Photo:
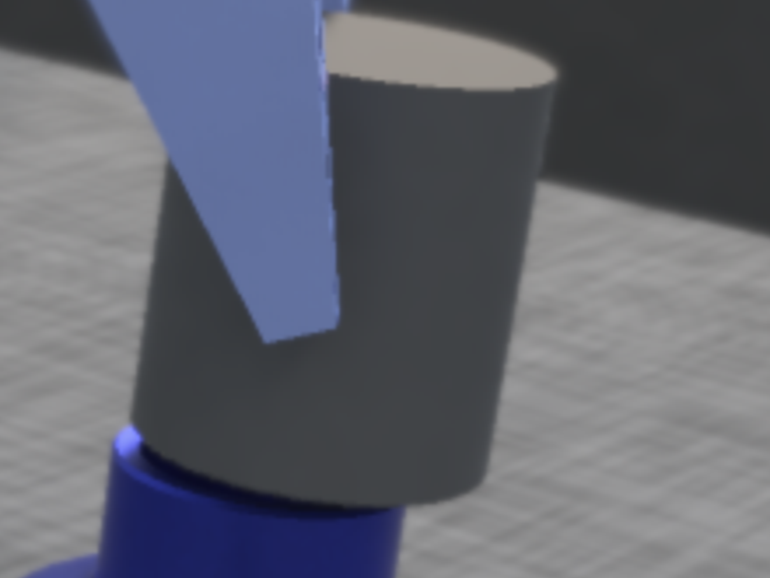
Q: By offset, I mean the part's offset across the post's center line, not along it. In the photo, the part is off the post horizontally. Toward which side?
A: The right side
